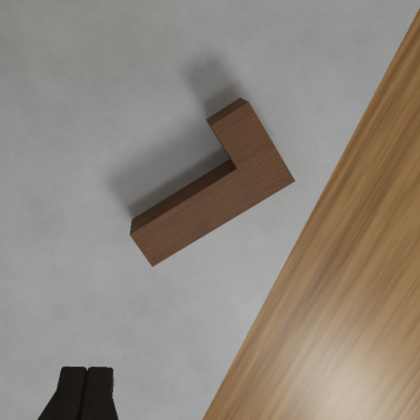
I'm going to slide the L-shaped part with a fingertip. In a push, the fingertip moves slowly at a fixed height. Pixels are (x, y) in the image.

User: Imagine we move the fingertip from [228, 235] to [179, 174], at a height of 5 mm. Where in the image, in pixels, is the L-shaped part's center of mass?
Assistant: [215, 185]

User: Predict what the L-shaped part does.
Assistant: It slides, and turns clockwise by about 40° (seen from above).
